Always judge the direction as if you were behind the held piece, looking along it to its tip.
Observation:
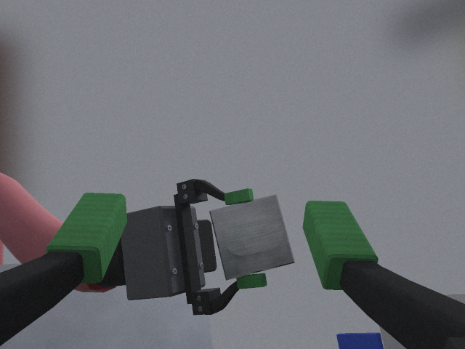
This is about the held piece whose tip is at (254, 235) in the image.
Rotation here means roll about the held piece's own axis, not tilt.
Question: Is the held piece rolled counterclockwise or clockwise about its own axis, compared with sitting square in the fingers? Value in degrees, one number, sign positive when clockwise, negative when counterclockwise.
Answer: 6
